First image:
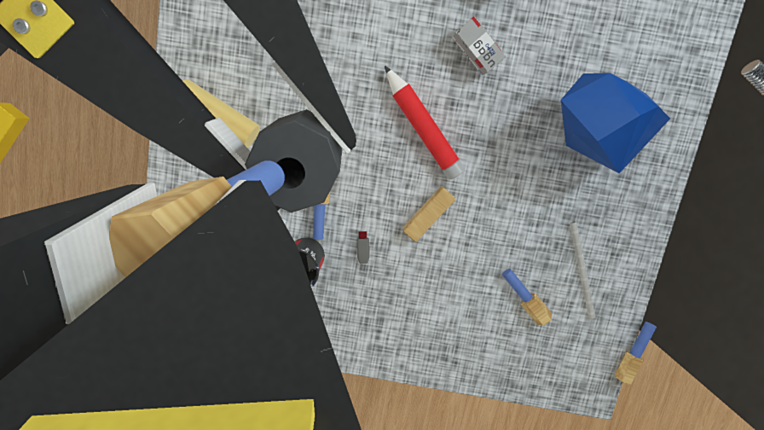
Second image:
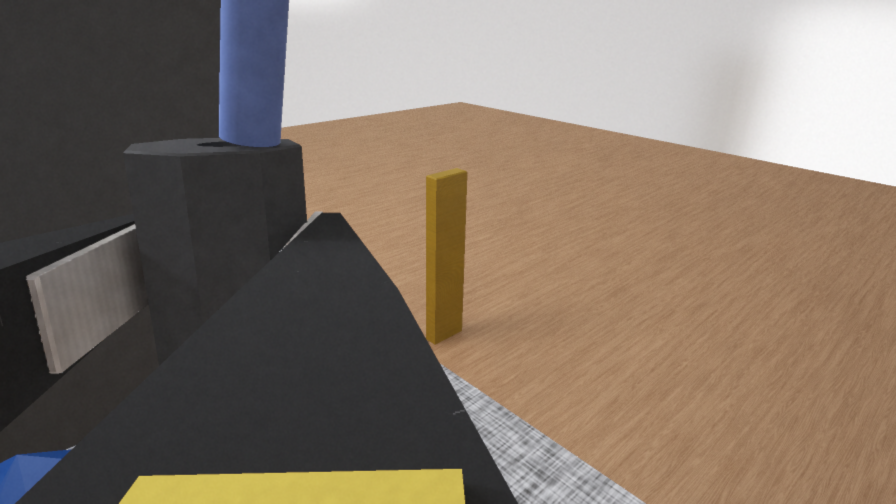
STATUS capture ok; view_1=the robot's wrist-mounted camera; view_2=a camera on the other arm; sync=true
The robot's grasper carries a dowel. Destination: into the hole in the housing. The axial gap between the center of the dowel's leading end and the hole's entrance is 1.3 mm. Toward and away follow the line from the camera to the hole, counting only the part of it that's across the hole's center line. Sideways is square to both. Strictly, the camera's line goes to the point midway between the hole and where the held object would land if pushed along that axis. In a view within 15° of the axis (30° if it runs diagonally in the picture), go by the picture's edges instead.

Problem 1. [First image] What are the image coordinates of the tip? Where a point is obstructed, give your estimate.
(269, 176)
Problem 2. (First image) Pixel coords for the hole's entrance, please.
(289, 173)
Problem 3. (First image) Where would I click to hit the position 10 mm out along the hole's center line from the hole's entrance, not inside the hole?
(284, 180)
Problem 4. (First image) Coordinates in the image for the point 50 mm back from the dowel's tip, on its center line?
(182, 229)
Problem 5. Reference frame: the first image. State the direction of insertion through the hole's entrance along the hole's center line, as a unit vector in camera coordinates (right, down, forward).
[-0.06, -0.31, 0.95]
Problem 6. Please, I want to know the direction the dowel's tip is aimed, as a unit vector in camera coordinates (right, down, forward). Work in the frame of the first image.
[0.15, -0.32, 0.94]
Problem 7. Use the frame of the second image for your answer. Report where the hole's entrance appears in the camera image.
(227, 143)
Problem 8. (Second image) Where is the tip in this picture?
(250, 138)
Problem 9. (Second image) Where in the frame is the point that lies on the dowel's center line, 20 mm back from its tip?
(255, 17)
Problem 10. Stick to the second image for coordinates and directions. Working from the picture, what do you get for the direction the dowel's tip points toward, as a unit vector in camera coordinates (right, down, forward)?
[-0.19, 0.90, 0.40]
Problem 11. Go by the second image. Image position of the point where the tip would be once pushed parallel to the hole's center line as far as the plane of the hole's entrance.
(250, 145)
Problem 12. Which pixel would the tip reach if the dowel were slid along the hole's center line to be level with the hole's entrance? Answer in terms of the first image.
(270, 175)
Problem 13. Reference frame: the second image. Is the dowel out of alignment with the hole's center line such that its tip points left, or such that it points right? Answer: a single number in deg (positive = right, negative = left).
-7.2
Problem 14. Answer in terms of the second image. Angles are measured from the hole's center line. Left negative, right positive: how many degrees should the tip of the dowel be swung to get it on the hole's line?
7.2°
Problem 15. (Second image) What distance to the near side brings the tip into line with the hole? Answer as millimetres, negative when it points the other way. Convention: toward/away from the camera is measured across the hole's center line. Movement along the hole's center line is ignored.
-5.0
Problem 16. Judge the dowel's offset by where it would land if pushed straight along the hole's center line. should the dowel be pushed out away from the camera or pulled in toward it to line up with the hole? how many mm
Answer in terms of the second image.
pushed out away from the camera, 5.0 mm
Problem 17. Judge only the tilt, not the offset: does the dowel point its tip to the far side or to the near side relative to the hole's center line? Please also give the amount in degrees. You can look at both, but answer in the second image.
Far side, 10.2°
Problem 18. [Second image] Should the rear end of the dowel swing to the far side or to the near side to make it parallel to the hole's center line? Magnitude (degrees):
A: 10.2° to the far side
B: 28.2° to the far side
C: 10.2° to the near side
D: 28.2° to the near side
A
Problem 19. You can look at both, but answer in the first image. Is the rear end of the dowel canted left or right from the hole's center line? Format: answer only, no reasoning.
Left
